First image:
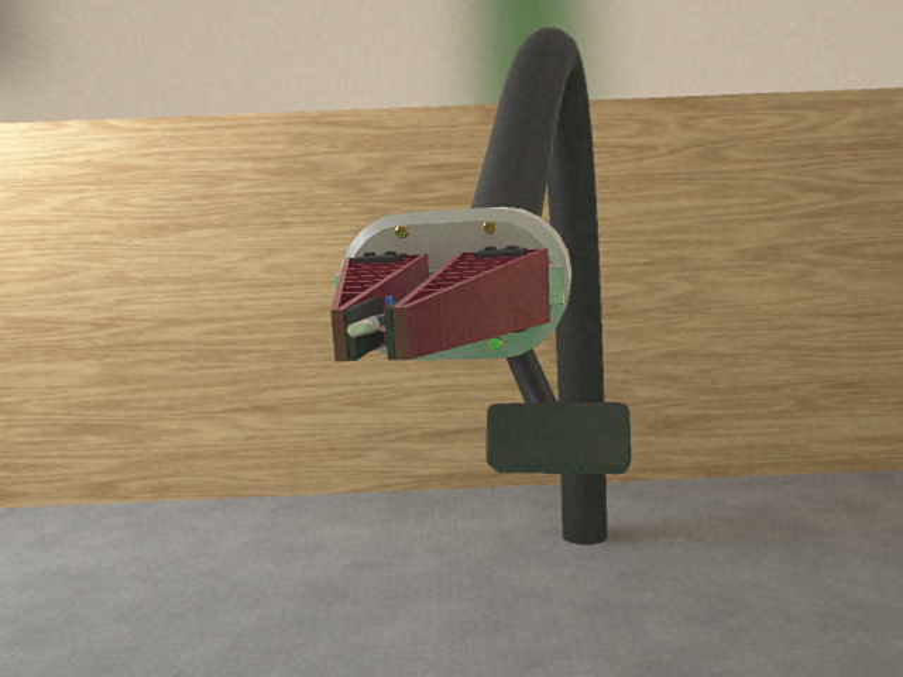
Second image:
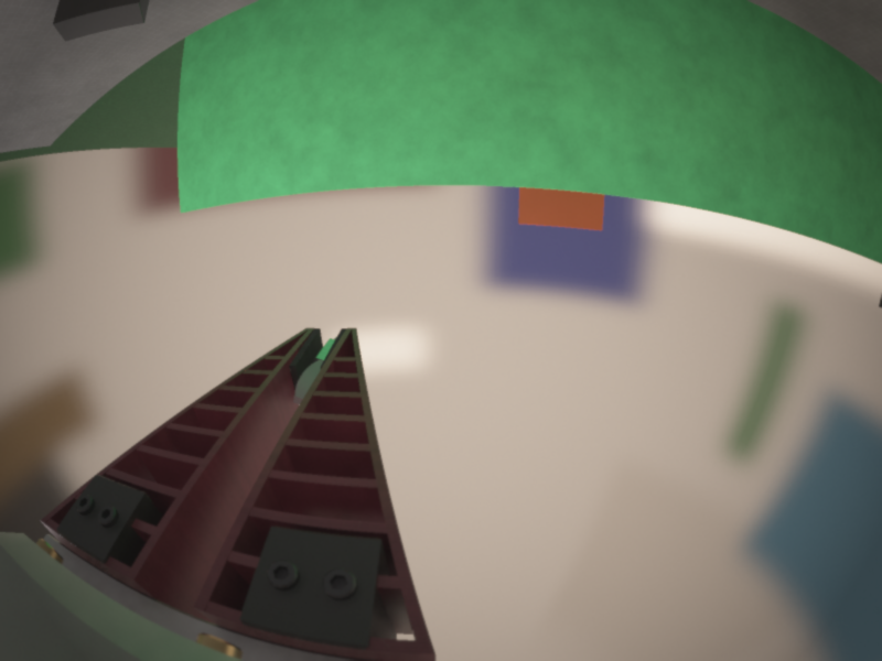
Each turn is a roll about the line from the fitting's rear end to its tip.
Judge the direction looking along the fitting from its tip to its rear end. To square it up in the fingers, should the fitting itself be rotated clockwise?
yes

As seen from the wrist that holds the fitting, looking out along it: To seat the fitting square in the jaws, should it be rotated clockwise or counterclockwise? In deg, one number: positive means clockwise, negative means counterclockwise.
-19
